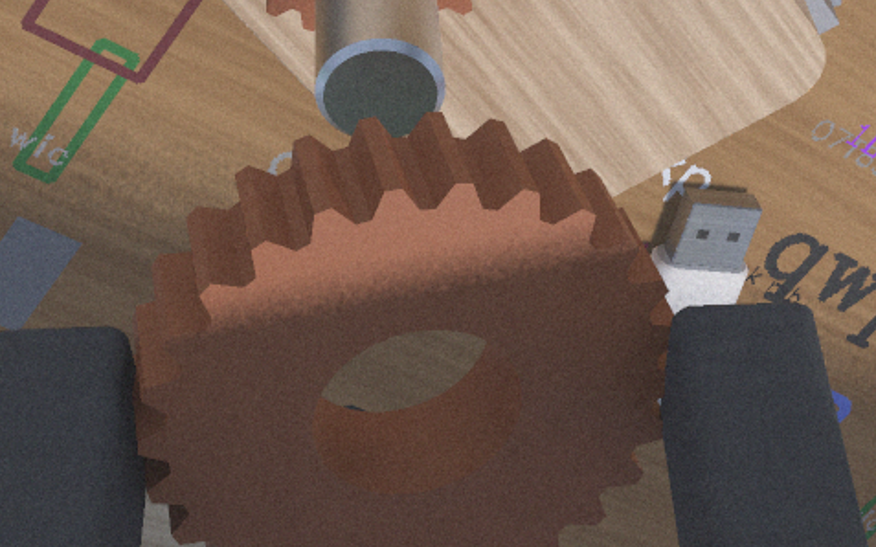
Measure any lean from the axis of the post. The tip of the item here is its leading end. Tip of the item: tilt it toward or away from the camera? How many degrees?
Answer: Toward, 6°

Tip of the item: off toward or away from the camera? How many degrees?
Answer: Away, 6°

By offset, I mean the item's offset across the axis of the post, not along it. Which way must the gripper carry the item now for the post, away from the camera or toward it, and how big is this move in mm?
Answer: Away from the camera, 1 mm.

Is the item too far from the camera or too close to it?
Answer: Too close to the camera, by 1 mm.

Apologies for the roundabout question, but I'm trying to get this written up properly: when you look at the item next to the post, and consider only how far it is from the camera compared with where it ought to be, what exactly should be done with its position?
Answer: Move it farther from the camera

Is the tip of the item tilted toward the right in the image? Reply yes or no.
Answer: no

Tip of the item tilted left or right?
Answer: Left
